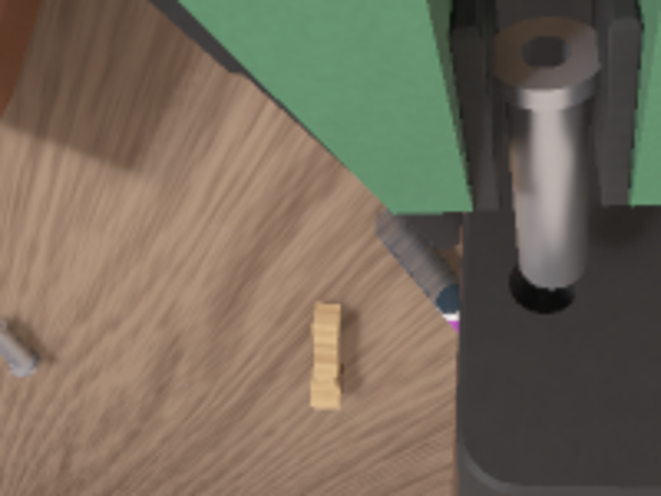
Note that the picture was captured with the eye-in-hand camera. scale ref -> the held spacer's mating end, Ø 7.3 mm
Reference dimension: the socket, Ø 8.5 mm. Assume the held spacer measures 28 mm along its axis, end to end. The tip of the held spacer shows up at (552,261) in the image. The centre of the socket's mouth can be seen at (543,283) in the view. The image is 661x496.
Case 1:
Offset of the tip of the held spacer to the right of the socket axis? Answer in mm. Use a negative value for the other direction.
0.6
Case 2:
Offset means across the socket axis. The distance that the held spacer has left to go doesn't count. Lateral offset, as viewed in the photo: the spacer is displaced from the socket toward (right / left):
Right
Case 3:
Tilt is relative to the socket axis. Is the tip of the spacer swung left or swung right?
It's swung right.
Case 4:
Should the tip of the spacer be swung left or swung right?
It should be swung left.
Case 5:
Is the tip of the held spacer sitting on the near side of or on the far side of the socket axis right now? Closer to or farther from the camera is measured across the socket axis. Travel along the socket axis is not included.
Near side
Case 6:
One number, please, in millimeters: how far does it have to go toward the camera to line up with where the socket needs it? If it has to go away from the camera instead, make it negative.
-2.9 mm
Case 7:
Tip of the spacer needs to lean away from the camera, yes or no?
Yes
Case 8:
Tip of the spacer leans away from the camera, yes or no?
No
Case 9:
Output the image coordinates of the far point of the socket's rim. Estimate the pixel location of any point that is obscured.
(548,254)
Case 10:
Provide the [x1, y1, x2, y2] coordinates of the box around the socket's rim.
[508, 253, 578, 314]
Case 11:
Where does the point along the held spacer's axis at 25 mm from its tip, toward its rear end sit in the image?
(546,79)
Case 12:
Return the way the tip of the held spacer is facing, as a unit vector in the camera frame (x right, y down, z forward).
[0.08, 0.65, 0.75]
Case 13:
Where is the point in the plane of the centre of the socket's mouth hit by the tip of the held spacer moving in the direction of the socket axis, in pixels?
(545,304)
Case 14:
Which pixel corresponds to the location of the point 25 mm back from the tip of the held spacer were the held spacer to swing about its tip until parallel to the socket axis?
(581,100)
